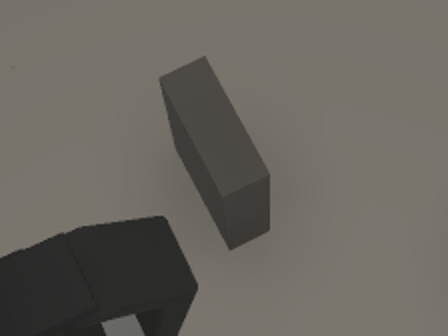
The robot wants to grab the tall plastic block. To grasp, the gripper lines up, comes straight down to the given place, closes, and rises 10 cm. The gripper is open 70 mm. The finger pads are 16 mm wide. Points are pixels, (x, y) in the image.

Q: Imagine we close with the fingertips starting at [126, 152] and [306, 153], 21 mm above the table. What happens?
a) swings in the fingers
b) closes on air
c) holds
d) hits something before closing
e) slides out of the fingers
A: c
